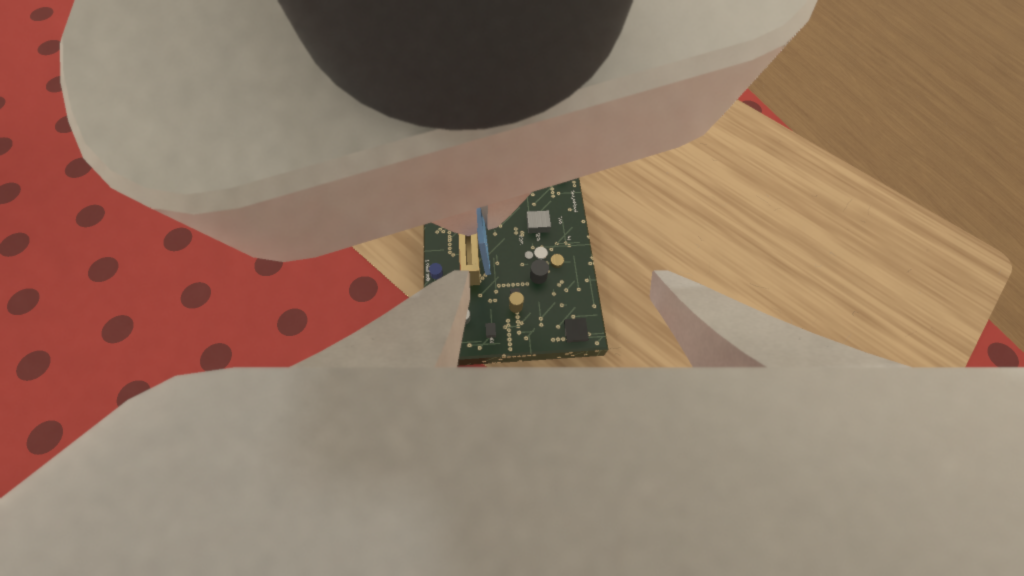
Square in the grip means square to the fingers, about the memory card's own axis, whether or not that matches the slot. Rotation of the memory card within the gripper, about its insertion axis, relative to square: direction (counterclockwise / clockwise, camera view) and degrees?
clockwise, 11°
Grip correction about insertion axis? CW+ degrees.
-11°
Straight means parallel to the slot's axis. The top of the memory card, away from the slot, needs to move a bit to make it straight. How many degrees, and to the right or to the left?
3° to the right
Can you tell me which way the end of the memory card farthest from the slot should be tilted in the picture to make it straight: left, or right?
Right
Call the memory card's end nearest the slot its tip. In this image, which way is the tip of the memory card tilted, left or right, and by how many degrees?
Right, 3 degrees
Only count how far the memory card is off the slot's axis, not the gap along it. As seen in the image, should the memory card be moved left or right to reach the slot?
Left
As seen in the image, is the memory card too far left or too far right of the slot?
Too far right
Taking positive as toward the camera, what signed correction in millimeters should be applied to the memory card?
-8 mm
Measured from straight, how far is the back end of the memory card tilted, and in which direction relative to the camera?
7°, toward the camera
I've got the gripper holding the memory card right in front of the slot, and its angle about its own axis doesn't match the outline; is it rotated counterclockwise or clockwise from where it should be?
It's rotated 3° counterclockwise from where it should be.
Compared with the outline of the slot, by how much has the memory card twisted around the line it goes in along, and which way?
Anticlockwise, 3°.
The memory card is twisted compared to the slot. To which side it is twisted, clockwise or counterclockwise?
Counterclockwise
